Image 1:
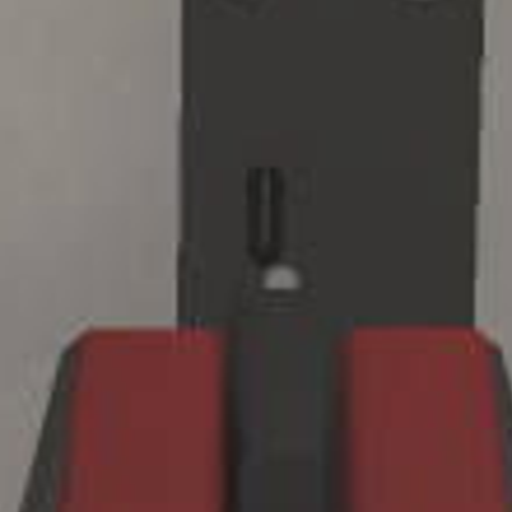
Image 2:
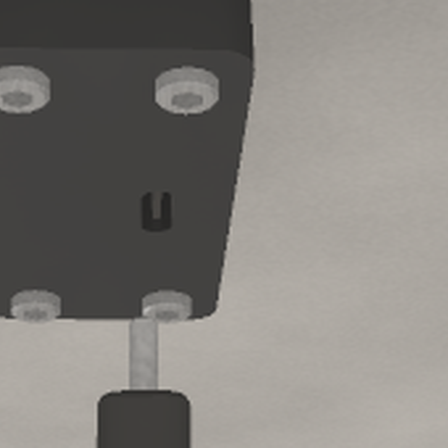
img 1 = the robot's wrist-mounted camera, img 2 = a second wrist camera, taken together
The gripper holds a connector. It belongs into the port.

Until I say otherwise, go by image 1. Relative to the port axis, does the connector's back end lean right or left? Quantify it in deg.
0°

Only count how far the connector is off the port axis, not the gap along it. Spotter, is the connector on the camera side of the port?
No

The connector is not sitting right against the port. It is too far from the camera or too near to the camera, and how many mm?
Too far from the camera, by 2 mm.

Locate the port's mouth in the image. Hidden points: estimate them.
[264, 215]

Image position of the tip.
[281, 316]

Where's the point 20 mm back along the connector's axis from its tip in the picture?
[282, 473]

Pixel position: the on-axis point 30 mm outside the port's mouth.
[261, 422]

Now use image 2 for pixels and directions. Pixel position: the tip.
[143, 333]

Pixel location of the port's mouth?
[157, 212]

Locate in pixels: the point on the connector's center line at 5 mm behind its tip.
[143, 389]

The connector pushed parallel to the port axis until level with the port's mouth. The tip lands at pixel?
[143, 202]

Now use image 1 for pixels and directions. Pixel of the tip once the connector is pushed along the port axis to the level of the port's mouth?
[281, 239]
